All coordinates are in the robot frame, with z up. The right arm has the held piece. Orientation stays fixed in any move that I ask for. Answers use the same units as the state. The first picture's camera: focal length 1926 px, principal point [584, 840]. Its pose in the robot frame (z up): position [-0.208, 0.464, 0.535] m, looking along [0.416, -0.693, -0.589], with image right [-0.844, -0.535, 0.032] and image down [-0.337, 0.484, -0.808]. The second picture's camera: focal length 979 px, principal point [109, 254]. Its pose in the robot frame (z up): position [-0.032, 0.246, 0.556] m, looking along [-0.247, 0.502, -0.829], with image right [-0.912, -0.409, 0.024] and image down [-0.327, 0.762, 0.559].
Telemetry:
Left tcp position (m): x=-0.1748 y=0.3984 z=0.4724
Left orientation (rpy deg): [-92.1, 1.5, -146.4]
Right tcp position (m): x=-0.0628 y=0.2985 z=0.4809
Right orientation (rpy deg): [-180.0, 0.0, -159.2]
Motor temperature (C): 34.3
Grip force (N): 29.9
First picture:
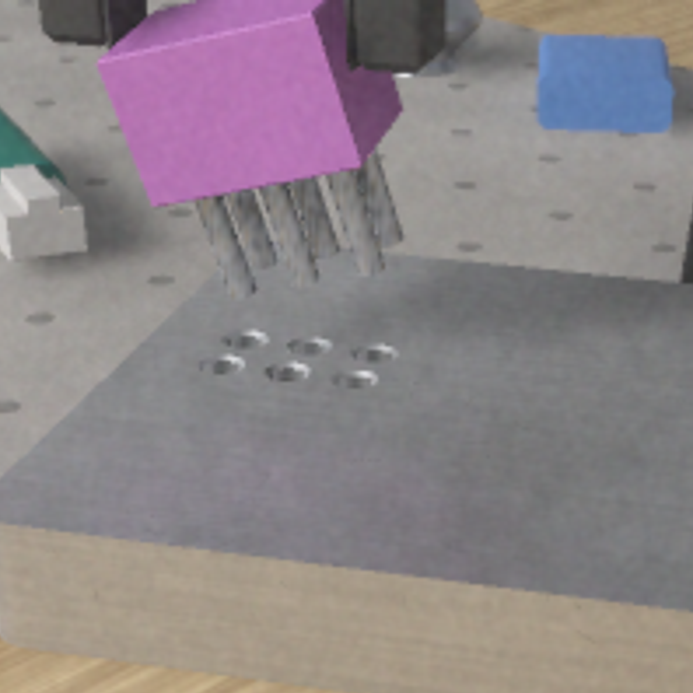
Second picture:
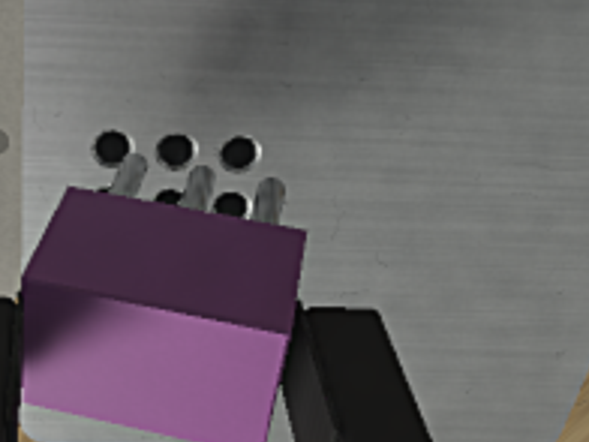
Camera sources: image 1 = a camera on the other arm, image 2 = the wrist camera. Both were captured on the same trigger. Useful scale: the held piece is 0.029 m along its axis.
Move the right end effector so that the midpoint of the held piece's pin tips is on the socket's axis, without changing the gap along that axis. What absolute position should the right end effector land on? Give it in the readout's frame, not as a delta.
x=-0.0618 y=0.3016 z=0.4809
